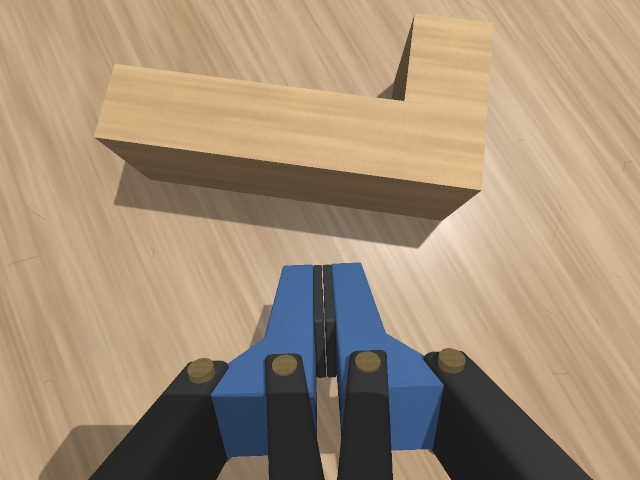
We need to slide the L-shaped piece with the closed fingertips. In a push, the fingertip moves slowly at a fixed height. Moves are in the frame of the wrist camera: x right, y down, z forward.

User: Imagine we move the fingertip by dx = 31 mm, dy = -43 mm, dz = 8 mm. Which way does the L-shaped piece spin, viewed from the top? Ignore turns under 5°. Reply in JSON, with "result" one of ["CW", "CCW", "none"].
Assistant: {"result": "CCW"}

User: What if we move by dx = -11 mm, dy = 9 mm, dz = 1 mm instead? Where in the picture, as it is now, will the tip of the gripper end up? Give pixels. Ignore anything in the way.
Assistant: [284, 321]
